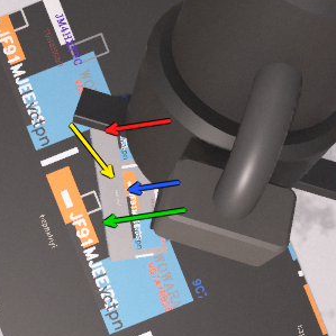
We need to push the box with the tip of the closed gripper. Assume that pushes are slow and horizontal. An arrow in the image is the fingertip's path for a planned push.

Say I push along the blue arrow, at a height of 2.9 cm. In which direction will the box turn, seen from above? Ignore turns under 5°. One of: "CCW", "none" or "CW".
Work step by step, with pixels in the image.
The push goes from (178, 182) to (130, 189).
In the image, it goes mostly left.
The center of mass is at (126, 190).
The push's line passes through the center of mass.
Pushing left, through the center of mass, slides it with almost no turn.
Answer: none
